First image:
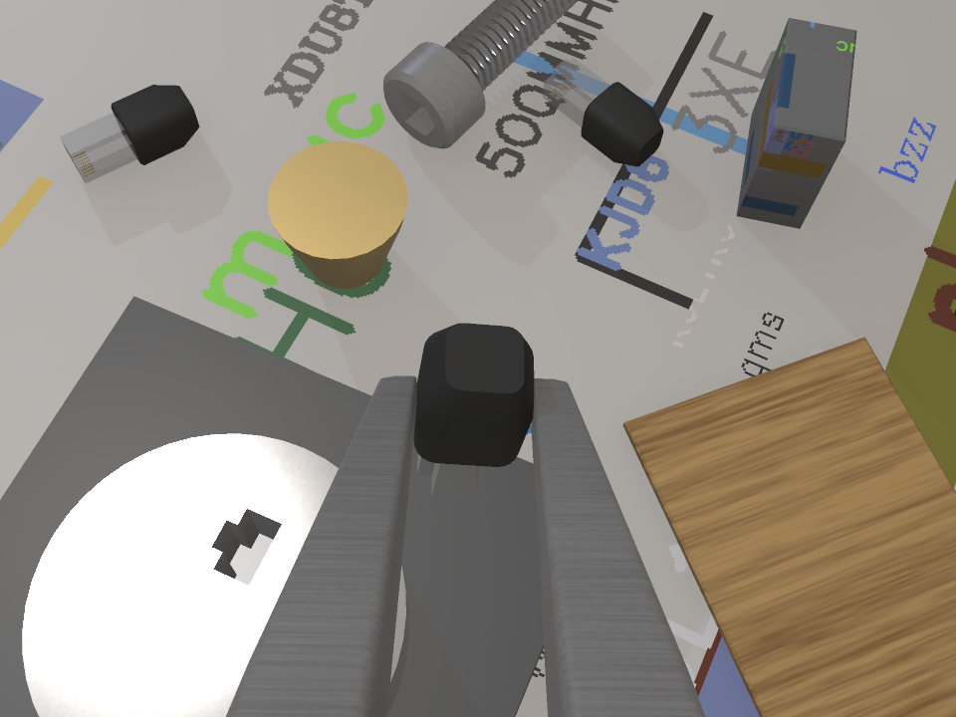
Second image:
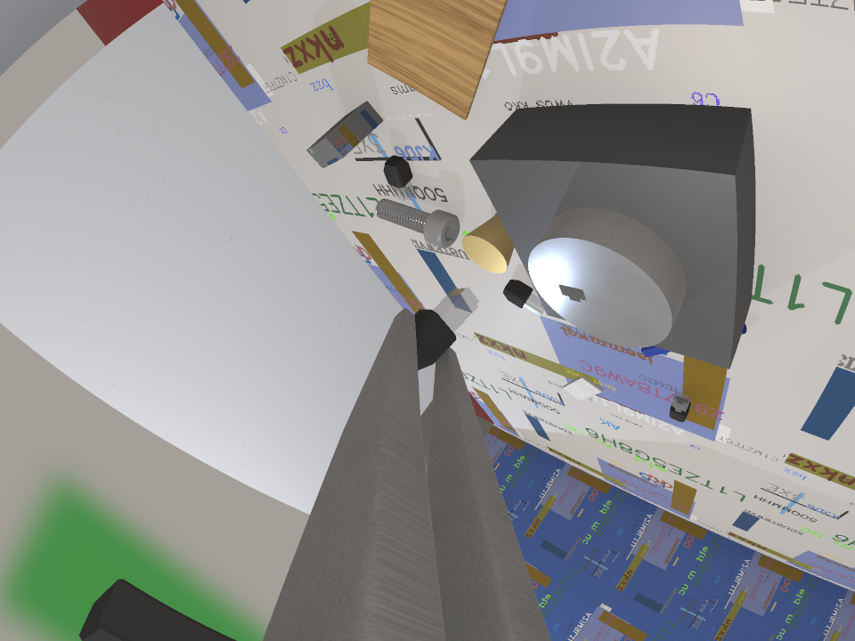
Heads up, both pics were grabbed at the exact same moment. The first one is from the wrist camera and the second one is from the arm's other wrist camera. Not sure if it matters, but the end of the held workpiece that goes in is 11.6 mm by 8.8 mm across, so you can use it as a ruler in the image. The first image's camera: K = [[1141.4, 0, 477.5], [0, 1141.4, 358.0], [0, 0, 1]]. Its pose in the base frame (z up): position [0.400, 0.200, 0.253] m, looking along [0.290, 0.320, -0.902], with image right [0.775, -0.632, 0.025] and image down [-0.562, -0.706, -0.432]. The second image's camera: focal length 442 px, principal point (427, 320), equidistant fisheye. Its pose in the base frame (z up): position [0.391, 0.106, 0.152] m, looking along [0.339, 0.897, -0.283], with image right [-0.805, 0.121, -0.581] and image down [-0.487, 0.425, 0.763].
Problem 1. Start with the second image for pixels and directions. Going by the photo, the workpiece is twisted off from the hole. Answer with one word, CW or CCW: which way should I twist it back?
CW

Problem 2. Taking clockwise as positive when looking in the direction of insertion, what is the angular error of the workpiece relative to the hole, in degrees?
-23°

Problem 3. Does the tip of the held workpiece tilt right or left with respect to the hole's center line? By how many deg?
right, 7°

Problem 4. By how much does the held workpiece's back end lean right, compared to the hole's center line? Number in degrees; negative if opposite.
-7

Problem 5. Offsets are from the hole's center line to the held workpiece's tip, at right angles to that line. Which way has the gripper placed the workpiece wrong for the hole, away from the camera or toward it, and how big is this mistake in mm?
Toward the camera, 13 mm.

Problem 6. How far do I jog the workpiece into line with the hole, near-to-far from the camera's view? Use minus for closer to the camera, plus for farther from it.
+13 mm
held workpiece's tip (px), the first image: (454, 462)
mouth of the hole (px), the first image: (247, 546)
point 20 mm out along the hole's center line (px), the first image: (227, 510)
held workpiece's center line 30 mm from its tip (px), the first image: (481, 369)
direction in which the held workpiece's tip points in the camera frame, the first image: [-0.13, 0.47, 0.87]
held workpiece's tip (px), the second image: (466, 294)
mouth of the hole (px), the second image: (572, 292)
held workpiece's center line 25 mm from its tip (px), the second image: (418, 343)
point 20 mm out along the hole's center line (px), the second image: (549, 329)
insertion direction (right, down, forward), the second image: [0.58, -0.76, 0.28]
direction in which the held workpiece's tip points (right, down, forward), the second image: [0.67, -0.69, 0.27]
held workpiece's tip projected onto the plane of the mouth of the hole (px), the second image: (512, 231)
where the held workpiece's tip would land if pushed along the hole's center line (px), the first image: (453, 528)
